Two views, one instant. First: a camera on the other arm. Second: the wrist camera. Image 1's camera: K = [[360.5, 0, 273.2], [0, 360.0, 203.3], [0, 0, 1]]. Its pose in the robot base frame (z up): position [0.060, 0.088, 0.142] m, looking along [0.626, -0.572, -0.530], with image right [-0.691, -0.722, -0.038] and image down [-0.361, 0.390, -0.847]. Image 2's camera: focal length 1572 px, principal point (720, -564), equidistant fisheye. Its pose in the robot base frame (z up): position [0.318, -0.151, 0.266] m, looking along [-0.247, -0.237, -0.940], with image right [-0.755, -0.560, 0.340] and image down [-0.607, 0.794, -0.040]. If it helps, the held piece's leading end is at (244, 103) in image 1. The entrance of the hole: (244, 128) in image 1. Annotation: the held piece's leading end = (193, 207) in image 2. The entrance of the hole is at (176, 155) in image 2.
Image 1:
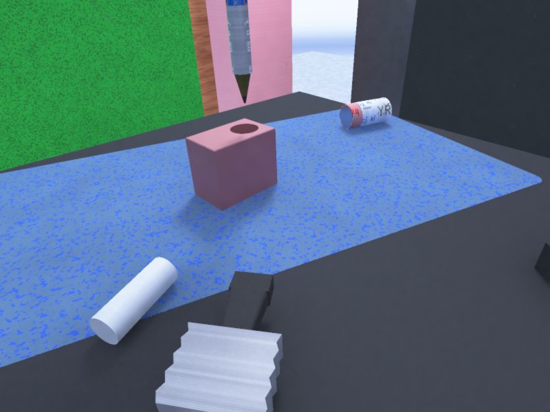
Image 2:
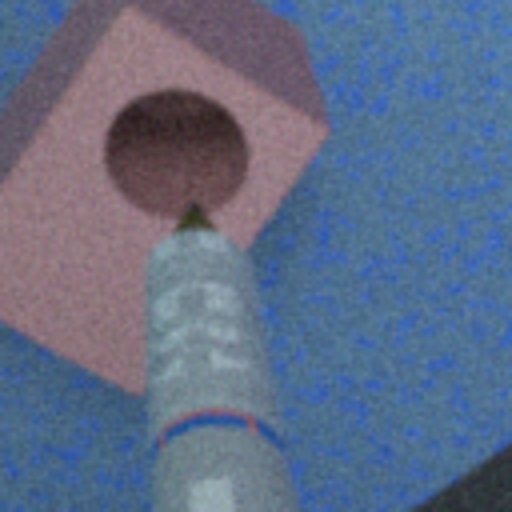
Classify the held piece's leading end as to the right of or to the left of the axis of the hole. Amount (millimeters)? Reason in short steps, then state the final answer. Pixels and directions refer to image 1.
Leading end at (244, 103), hole at (244, 128)
Gap along the axis ≈ 19.1 mm
Pushed straight in, it lands at (246, 128)
Its miss has a component of 2.6 px to the right
Scale that way ≈ 1.34 px/mm
Offset = 2.6 / 1.34 = 1.9 mm
Final answer: 1.9 mm right
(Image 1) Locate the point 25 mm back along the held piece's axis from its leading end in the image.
(241, 66)
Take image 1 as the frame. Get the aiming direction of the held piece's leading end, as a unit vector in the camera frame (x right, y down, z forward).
[0.04, 0.85, 0.53]
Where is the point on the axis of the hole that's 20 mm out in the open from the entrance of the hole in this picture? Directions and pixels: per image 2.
(180, 213)
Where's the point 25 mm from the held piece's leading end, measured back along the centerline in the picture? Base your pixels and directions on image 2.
(201, 293)
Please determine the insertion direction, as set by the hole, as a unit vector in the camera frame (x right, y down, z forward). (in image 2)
[-0.34, 0.04, 0.94]
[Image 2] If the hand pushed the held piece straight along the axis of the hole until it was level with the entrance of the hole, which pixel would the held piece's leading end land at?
(189, 152)
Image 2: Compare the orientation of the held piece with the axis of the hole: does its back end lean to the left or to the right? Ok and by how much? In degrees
0°
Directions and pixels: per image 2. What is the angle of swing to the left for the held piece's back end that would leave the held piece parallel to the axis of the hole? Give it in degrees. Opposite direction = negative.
0
